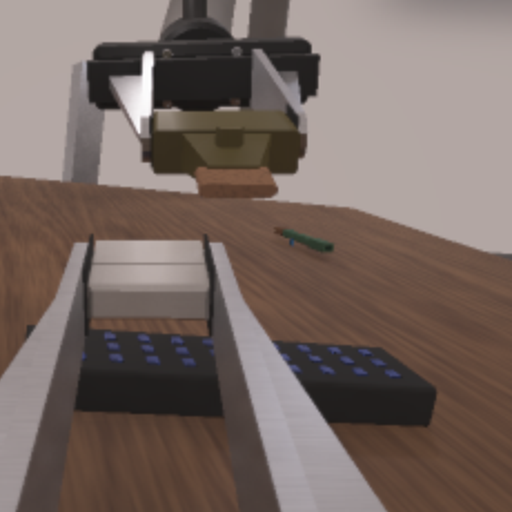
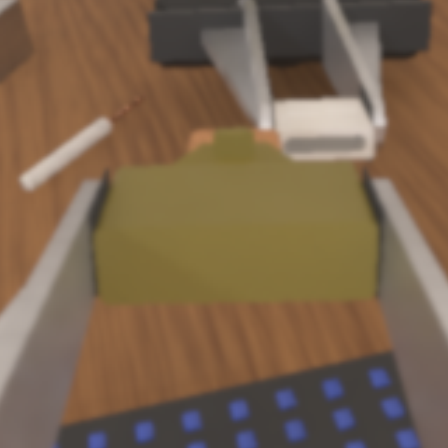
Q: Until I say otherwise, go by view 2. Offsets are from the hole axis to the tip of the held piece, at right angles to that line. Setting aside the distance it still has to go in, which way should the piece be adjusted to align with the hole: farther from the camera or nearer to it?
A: Farther
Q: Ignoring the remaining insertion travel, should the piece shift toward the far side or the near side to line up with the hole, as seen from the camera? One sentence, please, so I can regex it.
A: It should shift toward the far side.
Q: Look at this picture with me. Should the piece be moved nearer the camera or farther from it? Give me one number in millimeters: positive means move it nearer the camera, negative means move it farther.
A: -14.3 mm
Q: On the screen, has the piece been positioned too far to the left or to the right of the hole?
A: It has been positioned too far to the left.
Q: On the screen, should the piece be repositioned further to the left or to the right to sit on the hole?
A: It should be repositioned further to the right.
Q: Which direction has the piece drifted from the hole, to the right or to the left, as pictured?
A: It has drifted to the left.
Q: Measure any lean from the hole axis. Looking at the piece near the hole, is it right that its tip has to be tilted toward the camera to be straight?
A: Yes
